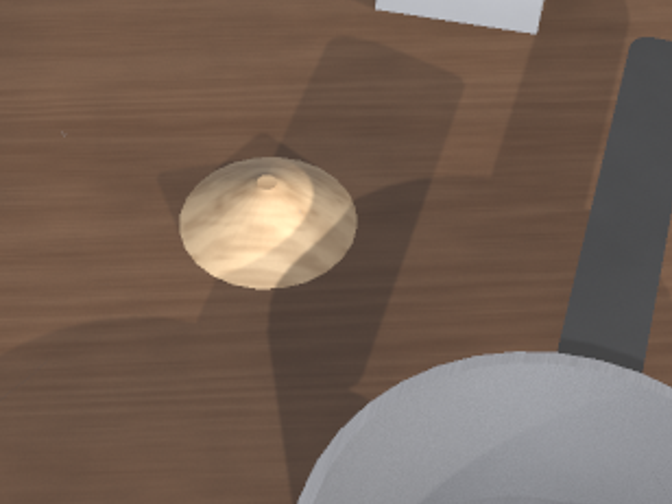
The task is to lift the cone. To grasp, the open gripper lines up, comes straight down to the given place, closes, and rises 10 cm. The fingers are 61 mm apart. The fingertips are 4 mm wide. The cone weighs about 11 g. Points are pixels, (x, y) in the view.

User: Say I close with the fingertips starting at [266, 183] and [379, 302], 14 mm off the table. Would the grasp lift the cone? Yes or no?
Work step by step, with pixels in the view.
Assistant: Way in: a finger hits the cone at [260, 179].
Answer: No
